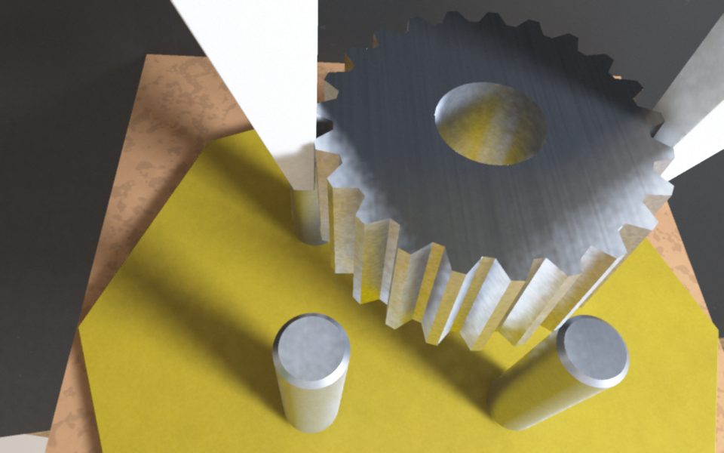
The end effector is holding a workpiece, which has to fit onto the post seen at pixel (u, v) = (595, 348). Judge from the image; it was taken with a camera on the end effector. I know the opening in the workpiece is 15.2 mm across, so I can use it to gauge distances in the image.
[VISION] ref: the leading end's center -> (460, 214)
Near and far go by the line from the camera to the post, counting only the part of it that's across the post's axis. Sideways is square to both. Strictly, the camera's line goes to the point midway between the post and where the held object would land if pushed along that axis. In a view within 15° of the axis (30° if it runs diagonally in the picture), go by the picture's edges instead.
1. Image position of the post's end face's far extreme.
(610, 326)
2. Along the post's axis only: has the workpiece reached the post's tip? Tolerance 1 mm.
no
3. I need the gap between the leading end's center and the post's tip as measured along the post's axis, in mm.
14 mm
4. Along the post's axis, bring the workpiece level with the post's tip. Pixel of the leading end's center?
(443, 251)
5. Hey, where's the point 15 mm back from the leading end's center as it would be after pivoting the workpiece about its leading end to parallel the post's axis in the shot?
(485, 160)
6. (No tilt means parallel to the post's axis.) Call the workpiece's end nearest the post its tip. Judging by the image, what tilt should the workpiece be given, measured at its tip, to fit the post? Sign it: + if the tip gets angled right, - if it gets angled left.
-4°
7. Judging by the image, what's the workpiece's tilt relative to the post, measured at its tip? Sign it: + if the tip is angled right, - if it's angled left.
4°
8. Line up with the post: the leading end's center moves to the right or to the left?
right
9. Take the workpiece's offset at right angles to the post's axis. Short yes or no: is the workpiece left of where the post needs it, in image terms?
Yes
